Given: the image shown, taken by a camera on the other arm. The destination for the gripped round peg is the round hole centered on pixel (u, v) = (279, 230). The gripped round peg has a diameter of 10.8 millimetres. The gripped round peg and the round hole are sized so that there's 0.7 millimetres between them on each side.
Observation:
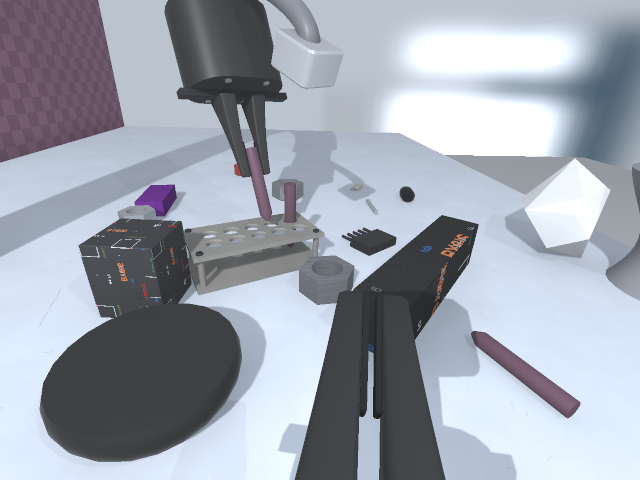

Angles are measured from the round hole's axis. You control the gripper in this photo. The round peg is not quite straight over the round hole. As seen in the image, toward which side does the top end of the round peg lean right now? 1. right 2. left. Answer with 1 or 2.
2
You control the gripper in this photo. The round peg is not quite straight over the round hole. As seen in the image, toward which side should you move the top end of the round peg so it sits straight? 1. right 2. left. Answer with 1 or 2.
1
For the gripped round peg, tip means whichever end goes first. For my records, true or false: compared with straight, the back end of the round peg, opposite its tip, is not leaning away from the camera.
False
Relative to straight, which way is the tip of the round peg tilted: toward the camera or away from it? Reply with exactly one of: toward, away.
toward
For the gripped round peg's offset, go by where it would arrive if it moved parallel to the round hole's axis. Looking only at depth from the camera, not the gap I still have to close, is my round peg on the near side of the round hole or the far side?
It's on the far side.
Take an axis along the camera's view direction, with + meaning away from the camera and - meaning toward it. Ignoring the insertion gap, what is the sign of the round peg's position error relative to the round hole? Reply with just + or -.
+
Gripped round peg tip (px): [267, 221]
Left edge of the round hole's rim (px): [272, 231]
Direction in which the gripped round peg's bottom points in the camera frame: [0.22, 0.97, 0.10]
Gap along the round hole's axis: 8.0 mm
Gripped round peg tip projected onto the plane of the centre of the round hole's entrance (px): [268, 229]
